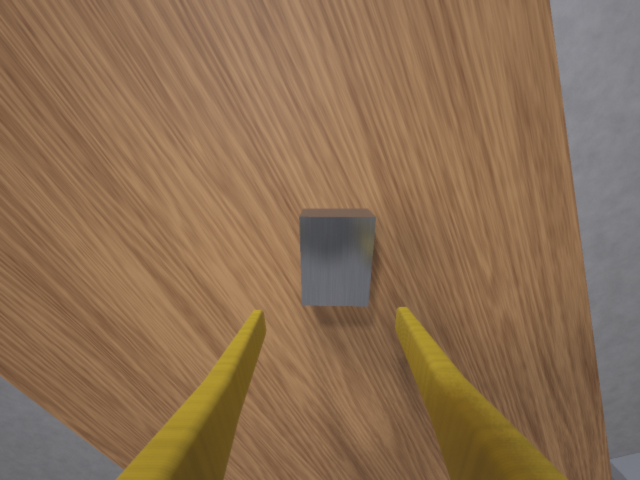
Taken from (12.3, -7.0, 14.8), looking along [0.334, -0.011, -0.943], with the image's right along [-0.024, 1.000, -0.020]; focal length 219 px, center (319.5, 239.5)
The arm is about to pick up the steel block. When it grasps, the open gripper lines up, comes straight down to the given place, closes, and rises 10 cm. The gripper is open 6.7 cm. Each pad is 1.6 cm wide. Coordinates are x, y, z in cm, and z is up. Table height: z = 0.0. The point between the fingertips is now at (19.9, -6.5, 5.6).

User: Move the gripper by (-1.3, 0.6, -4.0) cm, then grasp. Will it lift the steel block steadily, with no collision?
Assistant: Yes

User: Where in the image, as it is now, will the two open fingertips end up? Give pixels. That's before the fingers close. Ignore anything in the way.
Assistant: (288, 264) and (389, 261)

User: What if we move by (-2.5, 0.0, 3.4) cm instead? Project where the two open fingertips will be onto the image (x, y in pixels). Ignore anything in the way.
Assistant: (235, 329) and (438, 325)

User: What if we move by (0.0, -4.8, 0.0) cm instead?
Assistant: (173, 318) and (301, 315)

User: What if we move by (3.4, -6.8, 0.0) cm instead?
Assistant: (150, 365) and (266, 364)

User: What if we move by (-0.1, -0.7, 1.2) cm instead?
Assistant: (244, 336) and (389, 333)

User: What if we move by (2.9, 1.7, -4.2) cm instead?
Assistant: (304, 315) and (396, 313)

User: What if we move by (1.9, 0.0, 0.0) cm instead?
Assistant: (267, 350) and (390, 348)
